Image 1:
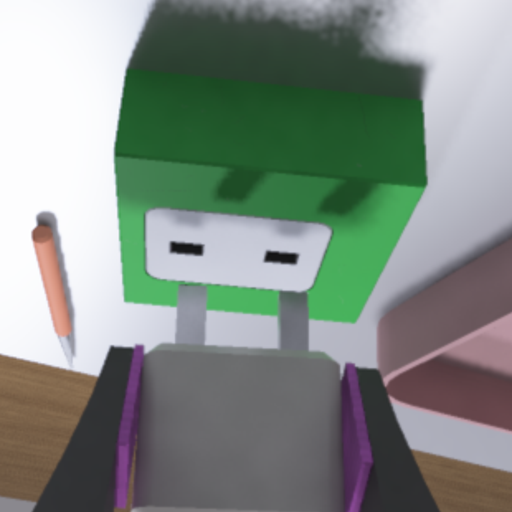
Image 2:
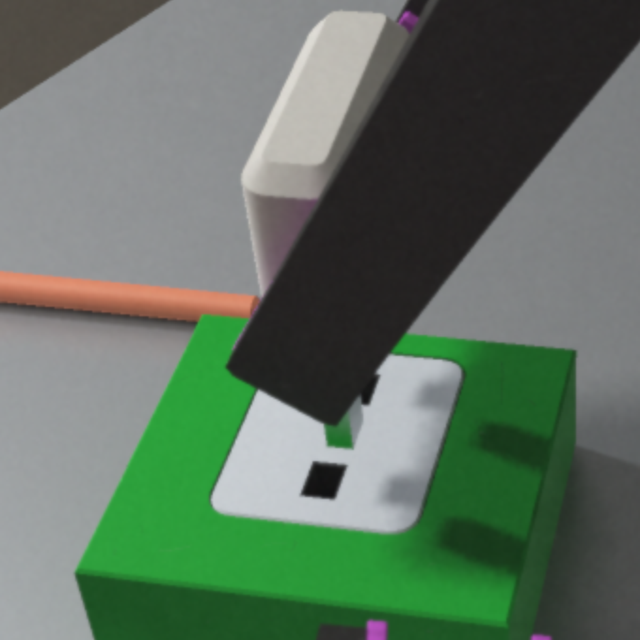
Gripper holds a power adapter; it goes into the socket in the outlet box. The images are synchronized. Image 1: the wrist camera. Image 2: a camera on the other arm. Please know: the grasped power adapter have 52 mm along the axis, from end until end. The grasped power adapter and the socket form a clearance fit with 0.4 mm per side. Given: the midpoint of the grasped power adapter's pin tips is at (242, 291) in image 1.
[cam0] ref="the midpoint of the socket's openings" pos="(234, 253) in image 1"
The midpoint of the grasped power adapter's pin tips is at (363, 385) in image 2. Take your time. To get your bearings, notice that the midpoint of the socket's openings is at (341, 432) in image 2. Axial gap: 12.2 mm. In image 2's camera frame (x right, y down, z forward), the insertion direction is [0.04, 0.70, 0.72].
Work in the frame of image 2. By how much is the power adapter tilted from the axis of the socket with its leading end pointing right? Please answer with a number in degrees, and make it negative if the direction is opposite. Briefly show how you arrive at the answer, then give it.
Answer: Leading end at (363, 385)
50 mm back along its center line: (328, 99)
If it were straight, that would be at (331, 91)
The difference has a component of 3.9 px left
At about 7.71 px/mm, that's 3.9 / 7.71 = 0.5 mm
Its tail end leans asin(0.5 / 50) = 1° that way, so its leading end points right
Answer: +1
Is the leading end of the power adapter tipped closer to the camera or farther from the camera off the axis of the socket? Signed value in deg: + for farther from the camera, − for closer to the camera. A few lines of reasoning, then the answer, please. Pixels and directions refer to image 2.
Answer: If it were straight, the power adapter would be seen about 50° from end-on
It's seen about 48° from end-on
Its tail end leans 50 - 48 = 2° closer to the camera, so its leading end points farther from the camera
Answer: +2
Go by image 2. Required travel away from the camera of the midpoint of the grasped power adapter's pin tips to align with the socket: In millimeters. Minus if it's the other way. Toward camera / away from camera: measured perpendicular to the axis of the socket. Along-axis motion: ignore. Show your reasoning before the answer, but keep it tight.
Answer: Image 2: leading end at (363, 385), socket at (341, 432)
Image 1: leading end at (242, 291), socket at (234, 253)
Let g be the gap along the axis, d the offset away from image 2's camera, and s the offset to the right in image 2
s ≈ 4.2 mm
In image 2 it looks 6.7 mm out along the axis: 0.75 g + 0.66 d - 0.01 s = 6.7
In image 1 it looks 2.4 mm across the axis (right is positive): -0.96 d - 0.27 s = 2.4
Solving: g = 12.2 mm, d = -3.7 mm
Answer: +3.7
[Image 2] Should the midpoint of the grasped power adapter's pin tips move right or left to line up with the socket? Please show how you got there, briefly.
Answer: Leading end at (363, 385), socket at (341, 432)
Gap along the axis ≈ 12.2 mm
Pushed straight in, it lands at (369, 445)
Its miss has a component of 26.5 px right
Scale that way ≈ 6.35 px/mm
Offset = 26.5 / 6.35 = 4.2 mm
Answer: left
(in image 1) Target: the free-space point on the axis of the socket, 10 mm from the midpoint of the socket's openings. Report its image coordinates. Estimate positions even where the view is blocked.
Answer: (231, 291)
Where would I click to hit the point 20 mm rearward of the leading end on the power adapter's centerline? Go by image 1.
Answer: (241, 376)
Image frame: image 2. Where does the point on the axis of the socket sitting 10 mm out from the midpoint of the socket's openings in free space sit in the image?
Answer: (335, 384)
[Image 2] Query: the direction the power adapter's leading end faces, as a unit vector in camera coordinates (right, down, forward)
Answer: [0.05, 0.67, 0.74]
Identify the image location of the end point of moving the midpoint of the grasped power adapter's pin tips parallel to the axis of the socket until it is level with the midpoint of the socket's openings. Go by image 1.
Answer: (245, 243)
